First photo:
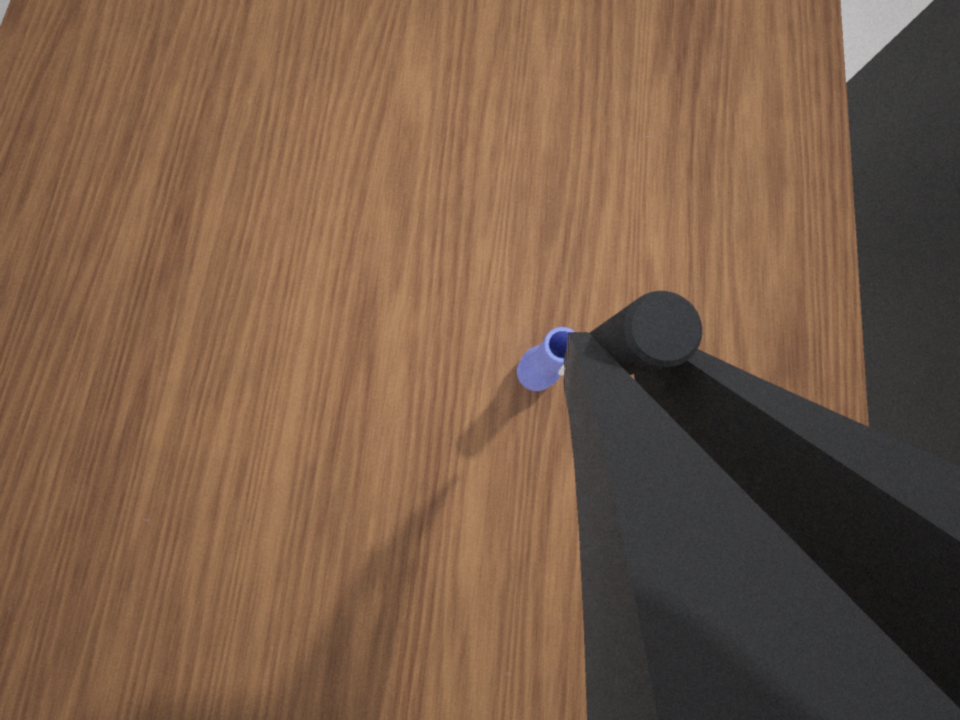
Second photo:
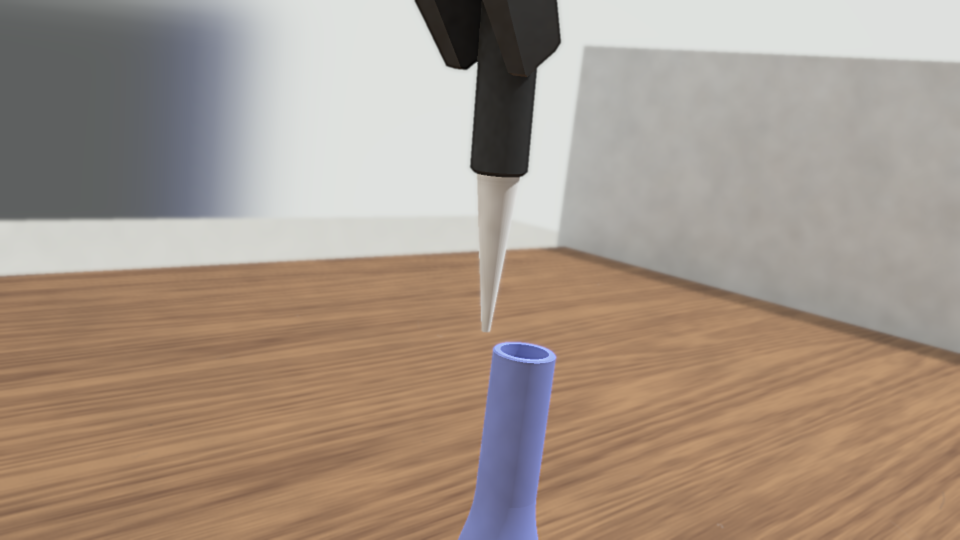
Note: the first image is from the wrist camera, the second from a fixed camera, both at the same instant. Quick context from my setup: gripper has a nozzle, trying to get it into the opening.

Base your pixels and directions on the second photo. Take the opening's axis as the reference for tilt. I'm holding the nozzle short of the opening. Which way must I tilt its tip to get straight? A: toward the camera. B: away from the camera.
A
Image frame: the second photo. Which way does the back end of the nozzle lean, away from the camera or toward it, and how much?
Toward the camera, 2 degrees.
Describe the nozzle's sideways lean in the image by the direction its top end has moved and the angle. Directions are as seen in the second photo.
Left, 2°
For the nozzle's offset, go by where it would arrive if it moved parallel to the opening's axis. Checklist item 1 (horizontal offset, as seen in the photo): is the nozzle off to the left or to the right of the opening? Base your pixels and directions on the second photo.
Left
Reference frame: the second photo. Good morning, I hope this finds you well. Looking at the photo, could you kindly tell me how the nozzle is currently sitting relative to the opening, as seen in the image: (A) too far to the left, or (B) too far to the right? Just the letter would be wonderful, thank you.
A
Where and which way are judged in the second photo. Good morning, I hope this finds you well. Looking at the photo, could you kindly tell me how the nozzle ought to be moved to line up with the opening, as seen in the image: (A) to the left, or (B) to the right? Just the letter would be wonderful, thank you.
B
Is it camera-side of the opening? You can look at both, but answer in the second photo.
Yes.
